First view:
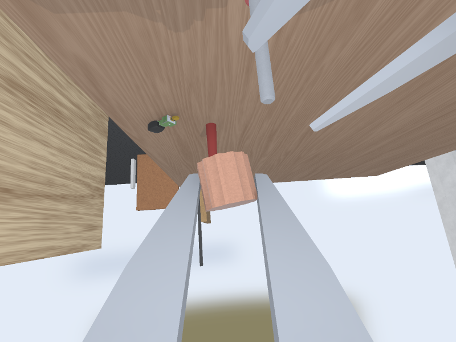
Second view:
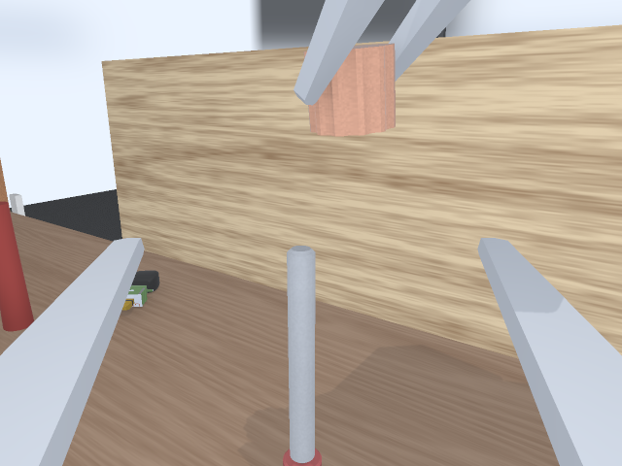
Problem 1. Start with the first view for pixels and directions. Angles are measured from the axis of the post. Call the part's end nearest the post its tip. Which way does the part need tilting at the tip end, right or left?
Right
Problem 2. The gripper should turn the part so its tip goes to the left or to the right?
So the tip goes to the right.
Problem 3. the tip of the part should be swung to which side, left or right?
right
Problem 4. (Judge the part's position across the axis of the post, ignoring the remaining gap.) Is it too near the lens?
Yes
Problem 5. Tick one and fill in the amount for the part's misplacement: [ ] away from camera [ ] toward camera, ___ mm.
Toward camera, 4 mm
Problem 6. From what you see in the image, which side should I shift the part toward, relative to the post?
The right
